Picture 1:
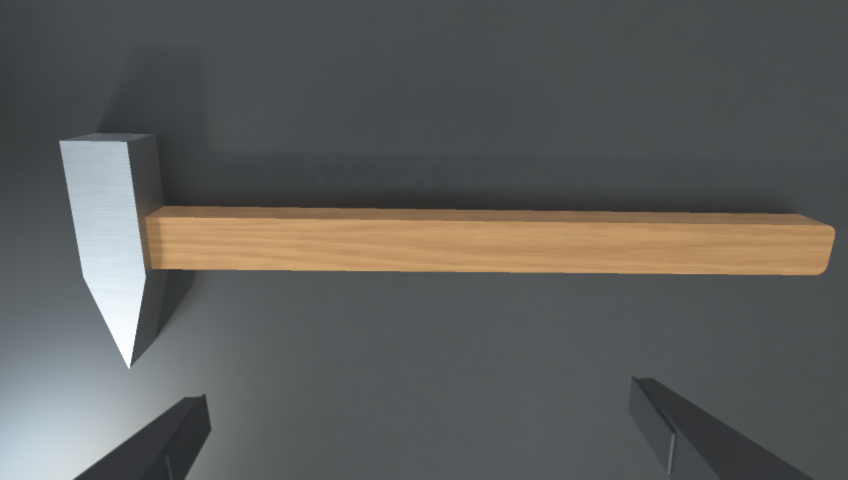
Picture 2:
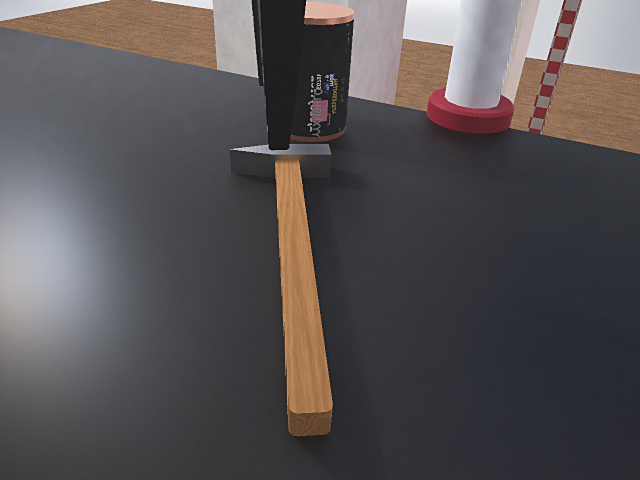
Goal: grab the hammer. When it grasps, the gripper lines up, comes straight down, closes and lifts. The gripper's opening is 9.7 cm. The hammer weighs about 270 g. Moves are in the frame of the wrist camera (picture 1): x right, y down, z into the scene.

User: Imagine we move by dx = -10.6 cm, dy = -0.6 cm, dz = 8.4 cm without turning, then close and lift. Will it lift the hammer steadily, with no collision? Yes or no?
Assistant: Yes

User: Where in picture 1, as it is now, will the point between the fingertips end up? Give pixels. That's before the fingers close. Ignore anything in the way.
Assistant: (143, 322)
